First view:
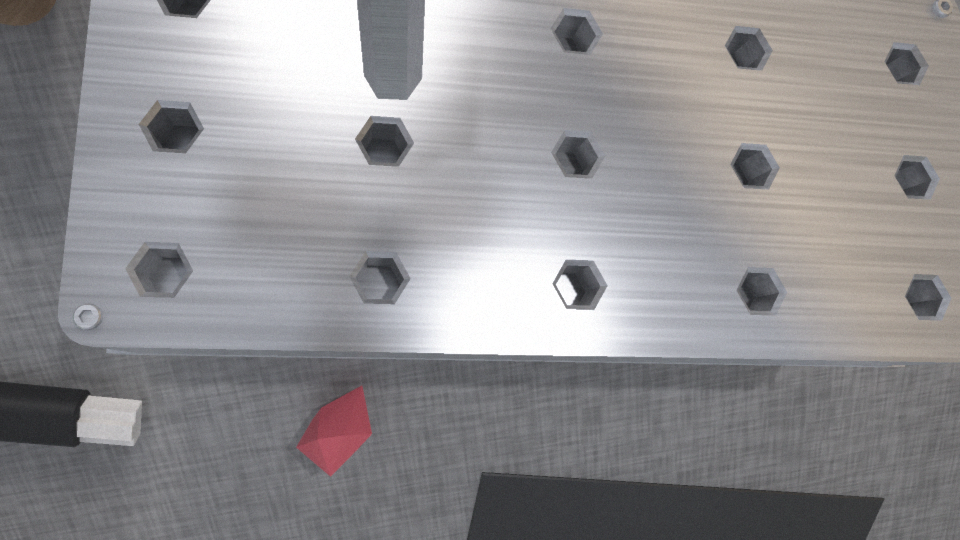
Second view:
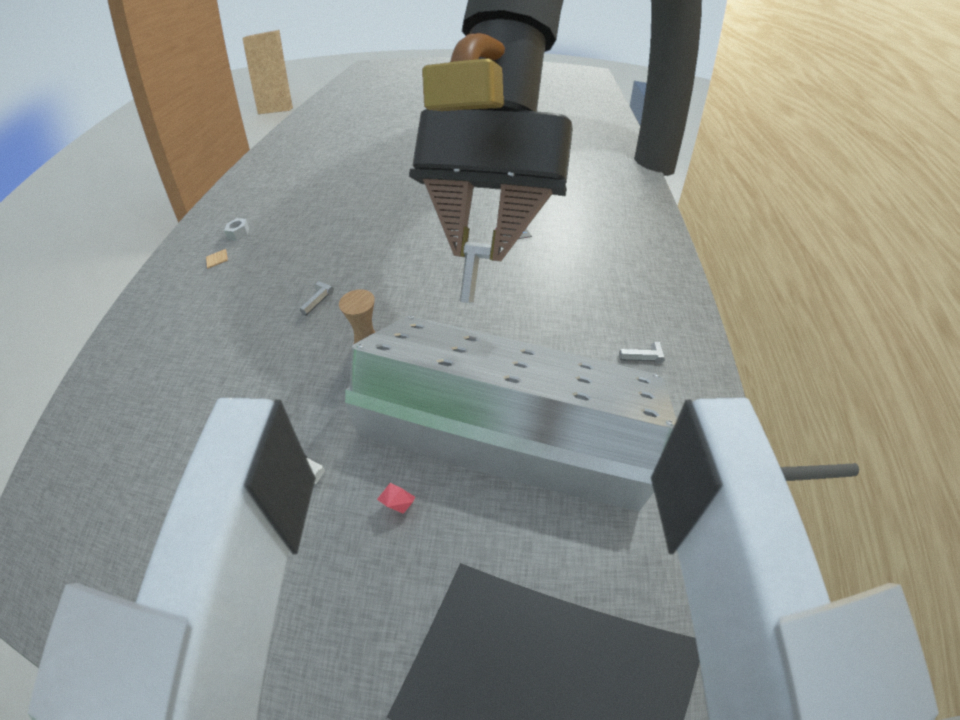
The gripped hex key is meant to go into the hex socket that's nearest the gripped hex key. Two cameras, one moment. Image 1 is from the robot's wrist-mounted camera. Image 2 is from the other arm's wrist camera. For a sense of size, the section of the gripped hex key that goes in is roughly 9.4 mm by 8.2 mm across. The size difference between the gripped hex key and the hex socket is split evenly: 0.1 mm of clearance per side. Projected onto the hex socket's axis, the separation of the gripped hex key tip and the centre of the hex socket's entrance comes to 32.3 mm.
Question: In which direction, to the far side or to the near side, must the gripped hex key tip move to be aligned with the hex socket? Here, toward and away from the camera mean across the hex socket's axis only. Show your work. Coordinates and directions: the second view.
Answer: The second view: tip at (466, 302), hex socket at (459, 349)
The first view: tip at (393, 79), hex socket at (384, 141)
Let g be the gap along the axis, d the offset away from the second view's camera, and s the offset to the right in the second view
s ≈ -0.2 mm
In the second view it looks 30.3 mm out along the axis: 0.95 g + 0.32 d = 30.3
In the first view it looks 10.0 mm out along the axis: 0.33 g + 0.89 d + 0.31 s = 10.0
Solving: g = 32.1 mm, d = -0.6 mm
Answer: Far side
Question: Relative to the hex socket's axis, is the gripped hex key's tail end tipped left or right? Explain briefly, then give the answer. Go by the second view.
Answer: Tip at (466, 302)
30 mm back along its center line: (472, 256)
If it were straight, that would be at (473, 256)
The difference has a component of 1.5 px left
At about 1.59 px/mm, that's 1.5 / 1.59 = 0.9 mm
Its tail end leans asin(0.9 / 30) = 2° that way, so its tip points right
Answer: Left
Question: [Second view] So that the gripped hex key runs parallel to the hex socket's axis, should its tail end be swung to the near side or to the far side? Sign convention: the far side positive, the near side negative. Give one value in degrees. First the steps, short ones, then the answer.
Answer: If it were straight, the gripped hex key would be seen about 77° from end-on
It's seen about 87° from end-on
Its tail end leans 87 - 77 = 10° to the far side, so its tip points to the near side
Answer: -10
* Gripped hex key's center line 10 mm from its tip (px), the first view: (392, 41)
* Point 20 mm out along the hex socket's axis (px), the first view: (389, 103)
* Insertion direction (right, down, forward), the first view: [-0.17, 0.16, 0.97]
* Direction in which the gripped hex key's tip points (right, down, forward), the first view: [-0.10, 0.31, 0.94]
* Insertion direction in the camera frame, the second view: [-0.16, 0.92, 0.35]
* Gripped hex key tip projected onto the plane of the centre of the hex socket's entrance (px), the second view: (459, 349)
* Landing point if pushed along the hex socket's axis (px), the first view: (384, 144)
